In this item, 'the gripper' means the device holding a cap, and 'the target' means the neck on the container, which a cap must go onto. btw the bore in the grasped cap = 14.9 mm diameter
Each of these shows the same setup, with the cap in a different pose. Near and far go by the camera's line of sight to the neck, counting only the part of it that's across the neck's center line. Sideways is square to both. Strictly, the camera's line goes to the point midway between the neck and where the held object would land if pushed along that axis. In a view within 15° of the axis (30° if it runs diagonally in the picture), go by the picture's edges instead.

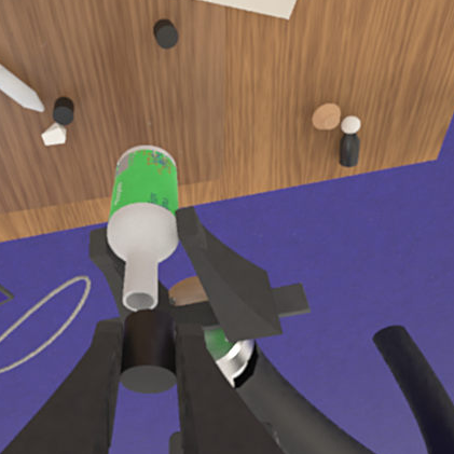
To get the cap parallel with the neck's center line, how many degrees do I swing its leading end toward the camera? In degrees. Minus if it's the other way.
0.0
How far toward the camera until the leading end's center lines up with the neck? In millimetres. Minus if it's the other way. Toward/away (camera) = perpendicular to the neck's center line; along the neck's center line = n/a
-2.6
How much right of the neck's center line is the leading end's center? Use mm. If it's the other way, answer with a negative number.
3.7
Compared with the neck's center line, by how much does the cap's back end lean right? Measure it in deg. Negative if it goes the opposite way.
0.1
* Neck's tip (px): [140, 301]
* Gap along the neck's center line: 11.0 mm

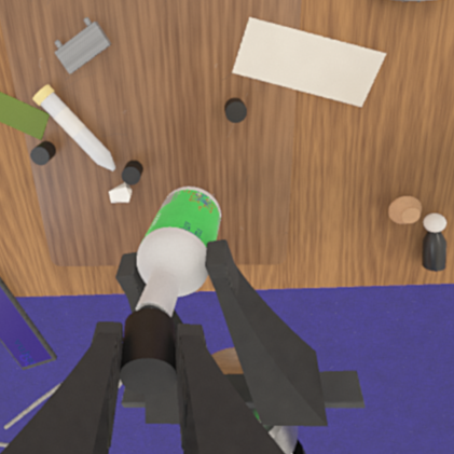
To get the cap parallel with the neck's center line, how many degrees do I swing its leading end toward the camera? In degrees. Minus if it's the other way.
-2.3
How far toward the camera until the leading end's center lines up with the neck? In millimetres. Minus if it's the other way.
0.4
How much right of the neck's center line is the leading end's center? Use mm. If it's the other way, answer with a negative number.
0.2
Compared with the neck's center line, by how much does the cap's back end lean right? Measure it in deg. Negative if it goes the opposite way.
14.8
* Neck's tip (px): [152, 316]
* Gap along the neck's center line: 3.9 mm

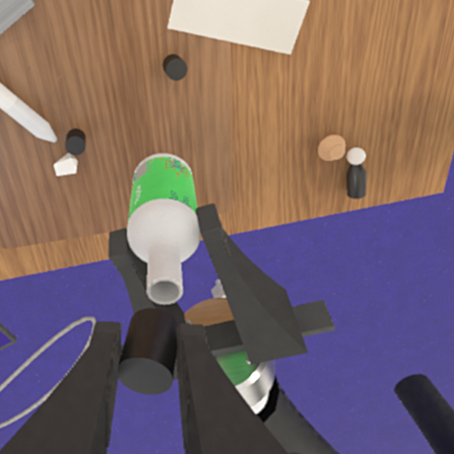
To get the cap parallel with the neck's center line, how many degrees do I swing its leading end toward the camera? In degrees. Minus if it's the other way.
-0.3
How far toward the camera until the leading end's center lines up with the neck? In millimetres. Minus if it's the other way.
7.2
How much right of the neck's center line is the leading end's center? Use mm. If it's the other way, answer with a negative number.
-3.5
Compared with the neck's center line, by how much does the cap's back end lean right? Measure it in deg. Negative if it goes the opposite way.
-8.8
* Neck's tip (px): [164, 291]
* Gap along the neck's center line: 9.2 mm

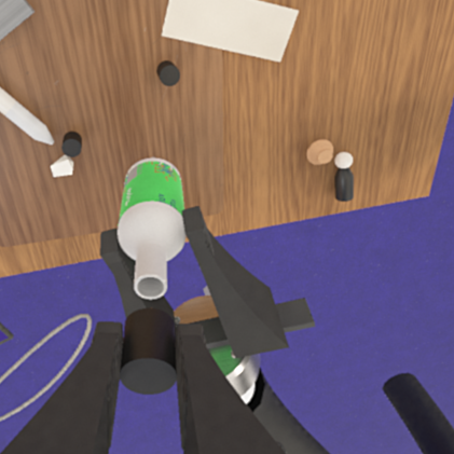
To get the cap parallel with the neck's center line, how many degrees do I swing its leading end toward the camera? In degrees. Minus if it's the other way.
0.0
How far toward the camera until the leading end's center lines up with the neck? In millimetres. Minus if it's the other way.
0.0
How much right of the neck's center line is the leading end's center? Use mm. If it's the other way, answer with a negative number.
0.0
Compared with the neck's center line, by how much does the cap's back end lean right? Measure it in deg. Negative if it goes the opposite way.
0.0
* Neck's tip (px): [150, 287]
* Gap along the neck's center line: 19.0 mm

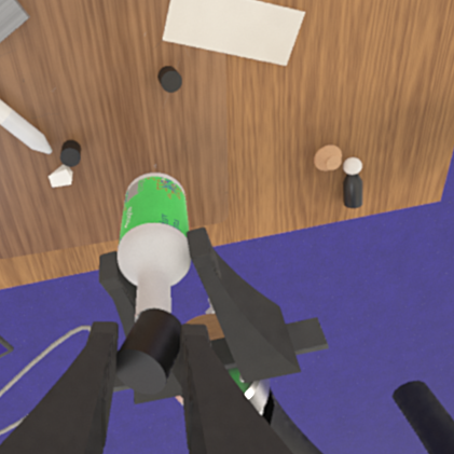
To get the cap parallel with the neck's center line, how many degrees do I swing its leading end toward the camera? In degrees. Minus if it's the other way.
5.9
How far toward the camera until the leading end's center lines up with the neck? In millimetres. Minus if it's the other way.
-0.2
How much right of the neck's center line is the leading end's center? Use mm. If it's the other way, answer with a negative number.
2.8
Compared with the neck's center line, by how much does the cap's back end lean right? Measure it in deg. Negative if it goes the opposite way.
-20.0
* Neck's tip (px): [153, 320]
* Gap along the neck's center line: 3.5 mm

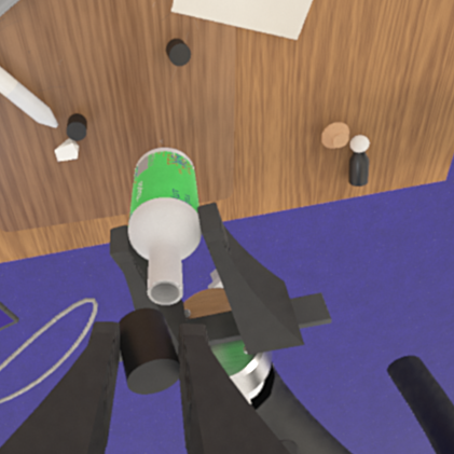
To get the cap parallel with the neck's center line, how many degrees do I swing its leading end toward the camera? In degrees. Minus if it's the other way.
0.3
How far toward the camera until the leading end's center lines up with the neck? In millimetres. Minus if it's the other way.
4.7
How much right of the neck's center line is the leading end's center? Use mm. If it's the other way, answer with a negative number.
-8.4
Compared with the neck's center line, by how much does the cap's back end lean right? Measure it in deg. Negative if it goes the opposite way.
15.3
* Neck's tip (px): [165, 293]
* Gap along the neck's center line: 10.6 mm

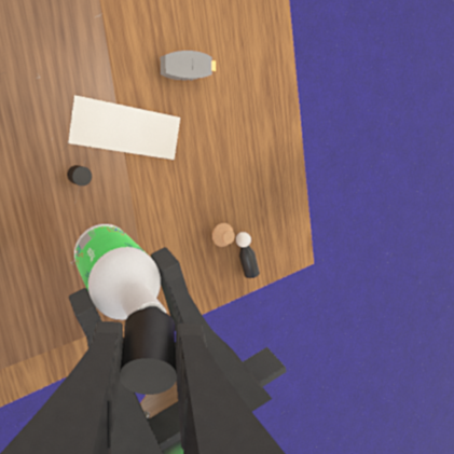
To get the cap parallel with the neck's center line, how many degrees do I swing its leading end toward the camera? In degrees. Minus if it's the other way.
-9.3
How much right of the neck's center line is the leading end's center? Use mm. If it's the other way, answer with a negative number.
-1.4
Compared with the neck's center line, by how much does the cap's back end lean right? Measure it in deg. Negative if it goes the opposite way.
-26.7
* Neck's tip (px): [150, 319]
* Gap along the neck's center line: 4.2 mm

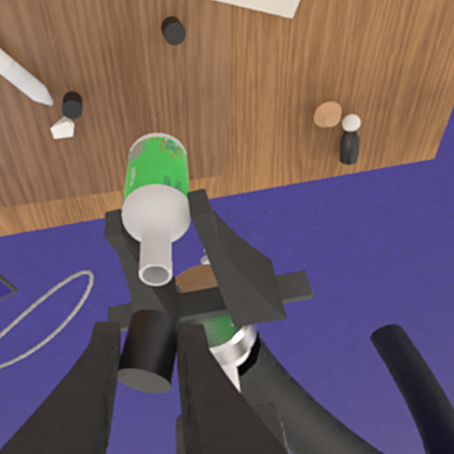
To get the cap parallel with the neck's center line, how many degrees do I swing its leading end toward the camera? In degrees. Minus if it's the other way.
-6.9
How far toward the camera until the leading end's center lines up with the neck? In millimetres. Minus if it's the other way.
-1.6
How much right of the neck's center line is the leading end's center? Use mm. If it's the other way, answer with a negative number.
0.3
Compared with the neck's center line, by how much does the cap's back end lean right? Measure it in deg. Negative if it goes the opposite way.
-10.6
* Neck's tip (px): [155, 275]
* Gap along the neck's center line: 22.5 mm
